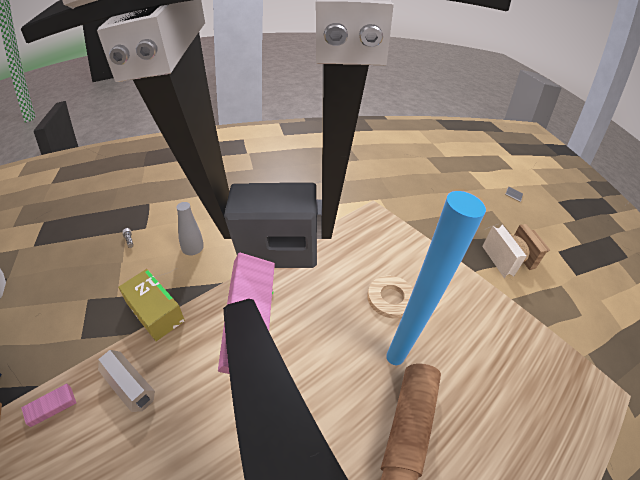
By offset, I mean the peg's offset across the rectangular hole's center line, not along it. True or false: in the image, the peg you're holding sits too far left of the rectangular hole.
True
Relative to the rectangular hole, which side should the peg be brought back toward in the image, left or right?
Right
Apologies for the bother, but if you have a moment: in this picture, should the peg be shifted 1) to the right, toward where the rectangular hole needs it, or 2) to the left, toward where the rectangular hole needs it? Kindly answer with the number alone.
1
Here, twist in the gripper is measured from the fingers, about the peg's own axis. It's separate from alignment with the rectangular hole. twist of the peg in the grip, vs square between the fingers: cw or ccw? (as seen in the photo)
cw
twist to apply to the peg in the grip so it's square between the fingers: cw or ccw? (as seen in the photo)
ccw
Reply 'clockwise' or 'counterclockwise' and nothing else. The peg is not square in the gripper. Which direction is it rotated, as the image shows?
clockwise
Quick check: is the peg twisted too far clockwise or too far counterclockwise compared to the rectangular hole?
clockwise
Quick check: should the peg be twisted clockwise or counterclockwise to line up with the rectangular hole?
counterclockwise
